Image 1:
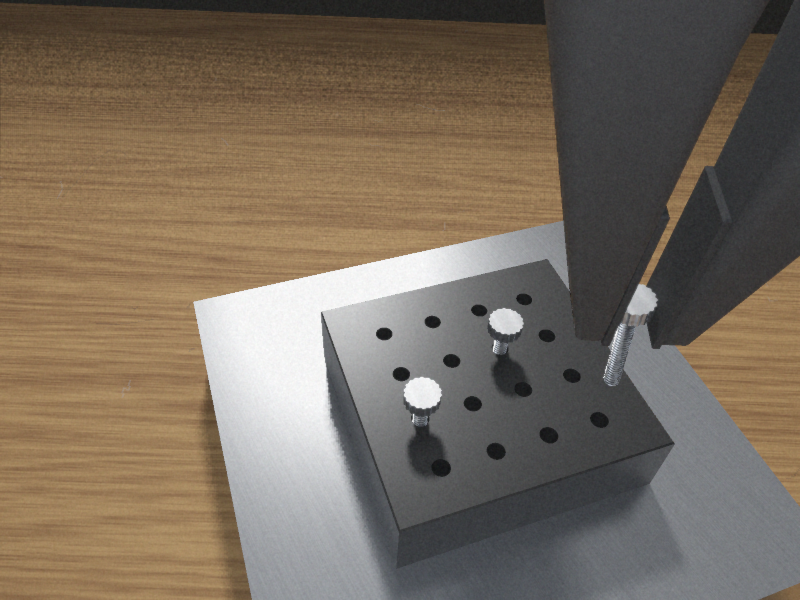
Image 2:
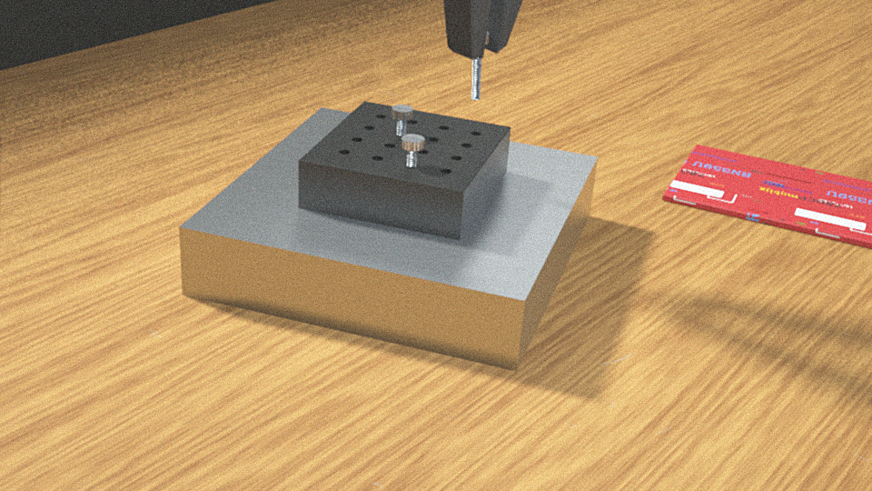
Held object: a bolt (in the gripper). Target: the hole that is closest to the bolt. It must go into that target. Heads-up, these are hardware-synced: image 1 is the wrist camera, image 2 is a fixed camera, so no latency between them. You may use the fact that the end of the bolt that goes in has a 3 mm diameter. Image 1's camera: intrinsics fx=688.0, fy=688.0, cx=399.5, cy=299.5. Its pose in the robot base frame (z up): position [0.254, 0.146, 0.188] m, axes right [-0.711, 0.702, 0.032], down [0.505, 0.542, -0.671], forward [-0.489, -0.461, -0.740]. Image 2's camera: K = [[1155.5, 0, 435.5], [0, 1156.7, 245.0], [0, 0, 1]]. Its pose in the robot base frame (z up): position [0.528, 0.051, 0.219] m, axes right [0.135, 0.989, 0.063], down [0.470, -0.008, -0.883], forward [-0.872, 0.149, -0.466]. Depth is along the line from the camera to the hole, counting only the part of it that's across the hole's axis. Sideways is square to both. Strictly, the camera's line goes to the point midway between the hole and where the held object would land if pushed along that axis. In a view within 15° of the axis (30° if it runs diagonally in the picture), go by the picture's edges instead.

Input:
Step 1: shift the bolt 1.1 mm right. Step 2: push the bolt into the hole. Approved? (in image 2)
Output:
Not yet. Tilt the bolt's tail end 2° right and 5° away from the camera, pivoting on its lower end. Then make that move, and slide it straight in.
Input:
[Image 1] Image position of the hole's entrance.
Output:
[599, 419]
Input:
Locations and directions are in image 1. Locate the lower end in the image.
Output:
[611, 380]
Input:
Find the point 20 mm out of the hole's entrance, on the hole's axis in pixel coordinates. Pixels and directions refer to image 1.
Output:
[627, 359]
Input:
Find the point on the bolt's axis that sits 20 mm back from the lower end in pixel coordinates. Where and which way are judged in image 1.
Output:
[630, 311]
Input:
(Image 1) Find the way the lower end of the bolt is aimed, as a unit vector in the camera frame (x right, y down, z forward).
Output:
[0.07, 0.66, 0.75]
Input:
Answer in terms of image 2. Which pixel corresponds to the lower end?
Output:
[475, 98]
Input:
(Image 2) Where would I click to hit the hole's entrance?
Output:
[476, 133]
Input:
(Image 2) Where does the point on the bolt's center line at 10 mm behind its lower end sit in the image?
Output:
[476, 71]
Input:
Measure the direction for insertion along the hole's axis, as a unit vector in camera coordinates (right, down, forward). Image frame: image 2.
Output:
[-0.06, 0.88, 0.47]
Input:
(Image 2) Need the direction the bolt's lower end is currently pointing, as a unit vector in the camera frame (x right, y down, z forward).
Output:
[-0.01, 0.84, 0.54]
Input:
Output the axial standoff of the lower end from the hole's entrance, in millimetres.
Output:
12.4 mm
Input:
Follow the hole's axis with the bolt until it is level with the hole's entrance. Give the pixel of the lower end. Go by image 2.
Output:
[472, 133]
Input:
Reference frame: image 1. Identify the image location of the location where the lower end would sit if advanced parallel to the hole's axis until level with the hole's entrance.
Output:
[595, 416]
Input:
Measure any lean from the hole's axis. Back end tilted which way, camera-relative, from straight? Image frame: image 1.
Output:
Toward the camera.
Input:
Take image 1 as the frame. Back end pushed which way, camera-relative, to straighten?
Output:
Away from the camera.
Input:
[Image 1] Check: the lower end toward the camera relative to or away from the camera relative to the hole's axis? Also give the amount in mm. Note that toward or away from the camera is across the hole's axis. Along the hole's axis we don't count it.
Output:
away, 0.4 mm
